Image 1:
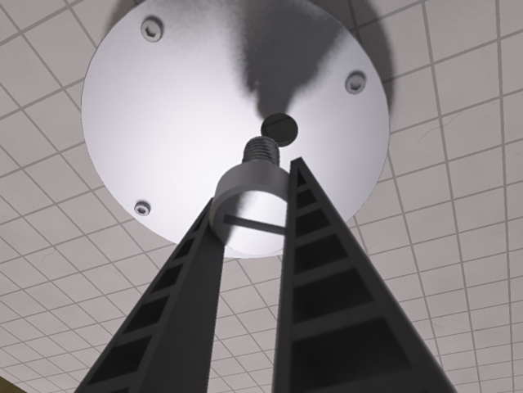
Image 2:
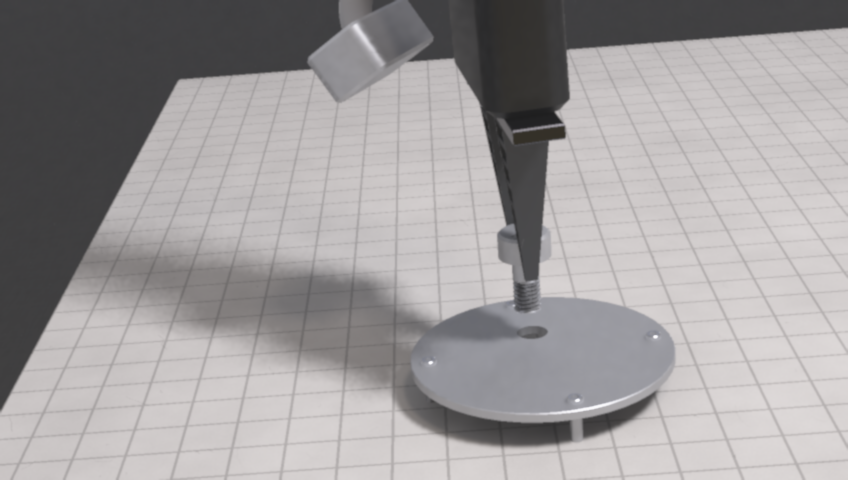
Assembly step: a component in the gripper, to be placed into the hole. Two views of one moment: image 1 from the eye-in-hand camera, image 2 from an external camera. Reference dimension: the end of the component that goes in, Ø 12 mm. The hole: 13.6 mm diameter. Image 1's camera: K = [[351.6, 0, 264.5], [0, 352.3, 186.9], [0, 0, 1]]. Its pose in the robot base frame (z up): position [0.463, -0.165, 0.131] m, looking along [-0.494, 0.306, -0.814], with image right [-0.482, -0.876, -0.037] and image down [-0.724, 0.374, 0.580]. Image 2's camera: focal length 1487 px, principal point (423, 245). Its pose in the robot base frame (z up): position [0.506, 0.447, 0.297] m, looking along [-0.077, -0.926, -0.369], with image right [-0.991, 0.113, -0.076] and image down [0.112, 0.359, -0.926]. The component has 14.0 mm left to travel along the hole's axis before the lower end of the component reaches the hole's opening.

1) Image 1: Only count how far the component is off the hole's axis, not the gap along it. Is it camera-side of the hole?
No.

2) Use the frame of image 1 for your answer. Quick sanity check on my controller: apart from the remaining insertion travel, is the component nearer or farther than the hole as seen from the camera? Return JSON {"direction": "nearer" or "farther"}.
{"direction": "farther"}

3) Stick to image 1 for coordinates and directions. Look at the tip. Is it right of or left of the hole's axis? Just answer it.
Left

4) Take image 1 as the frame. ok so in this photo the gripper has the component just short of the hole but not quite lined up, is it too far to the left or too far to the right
too far to the left

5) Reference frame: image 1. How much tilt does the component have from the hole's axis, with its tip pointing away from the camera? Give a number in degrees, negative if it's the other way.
0.0

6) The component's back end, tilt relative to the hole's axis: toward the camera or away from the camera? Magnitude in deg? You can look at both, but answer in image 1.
0.0 degrees
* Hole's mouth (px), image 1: (279, 130)
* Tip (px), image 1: (261, 151)
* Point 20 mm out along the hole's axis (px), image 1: (279, 159)
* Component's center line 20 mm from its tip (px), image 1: (258, 186)
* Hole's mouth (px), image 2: (532, 332)
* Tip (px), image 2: (527, 308)
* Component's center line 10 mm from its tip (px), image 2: (526, 287)
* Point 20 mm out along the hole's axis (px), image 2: (530, 290)
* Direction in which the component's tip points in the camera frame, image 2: [0.08, 0.93, 0.37]
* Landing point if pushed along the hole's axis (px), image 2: (529, 337)
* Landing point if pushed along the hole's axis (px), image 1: (263, 131)
